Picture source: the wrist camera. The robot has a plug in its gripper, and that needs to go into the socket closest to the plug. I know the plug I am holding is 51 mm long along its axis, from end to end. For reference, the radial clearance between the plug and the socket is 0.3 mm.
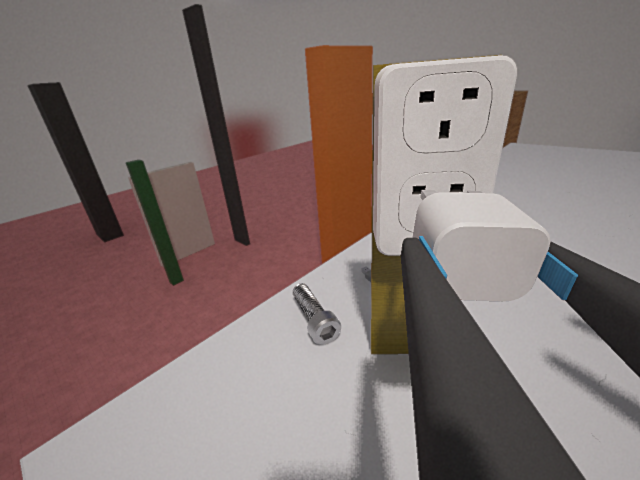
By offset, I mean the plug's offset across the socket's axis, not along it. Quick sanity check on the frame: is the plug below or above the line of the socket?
Above

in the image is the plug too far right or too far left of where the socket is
too far left

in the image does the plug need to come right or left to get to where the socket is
right

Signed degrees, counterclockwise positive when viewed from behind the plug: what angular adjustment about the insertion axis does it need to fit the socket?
+4

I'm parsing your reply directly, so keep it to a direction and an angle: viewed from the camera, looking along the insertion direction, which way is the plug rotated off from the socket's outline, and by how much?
clockwise 4°

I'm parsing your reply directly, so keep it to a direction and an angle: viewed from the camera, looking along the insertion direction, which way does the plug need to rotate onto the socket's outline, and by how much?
counterclockwise 4°
